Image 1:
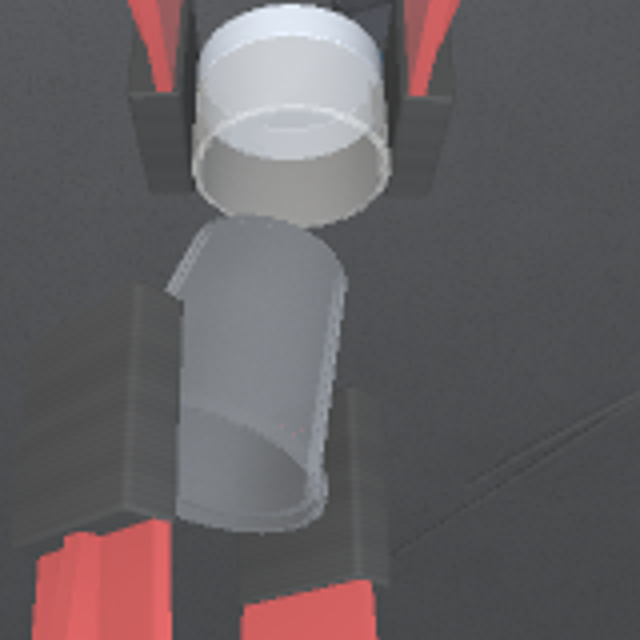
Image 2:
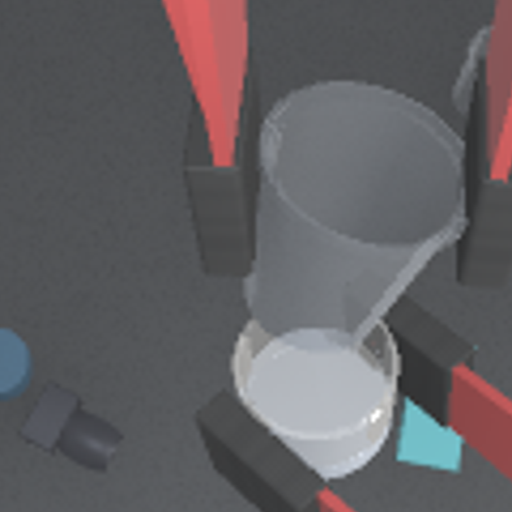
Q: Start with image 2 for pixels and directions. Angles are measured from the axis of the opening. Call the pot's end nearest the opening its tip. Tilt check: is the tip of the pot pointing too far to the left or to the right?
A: left
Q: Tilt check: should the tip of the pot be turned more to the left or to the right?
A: right
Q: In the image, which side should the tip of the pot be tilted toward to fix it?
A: Right
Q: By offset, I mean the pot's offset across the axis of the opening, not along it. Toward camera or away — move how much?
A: 6 mm toward the camera.
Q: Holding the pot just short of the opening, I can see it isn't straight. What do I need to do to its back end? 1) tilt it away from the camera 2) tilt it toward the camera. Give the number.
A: 2
